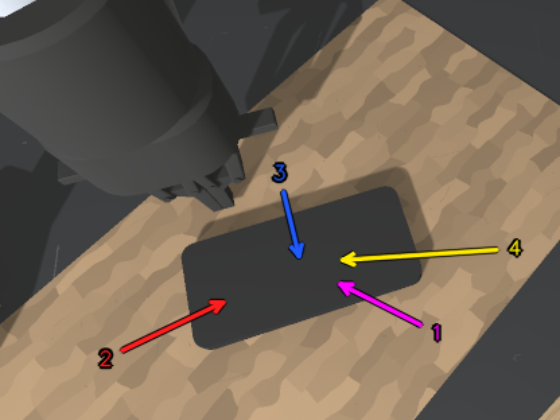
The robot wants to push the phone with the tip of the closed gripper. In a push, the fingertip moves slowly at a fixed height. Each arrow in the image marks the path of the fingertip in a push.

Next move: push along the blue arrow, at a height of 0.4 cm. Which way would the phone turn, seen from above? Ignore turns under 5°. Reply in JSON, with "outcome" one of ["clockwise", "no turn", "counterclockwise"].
{"outcome": "no turn"}
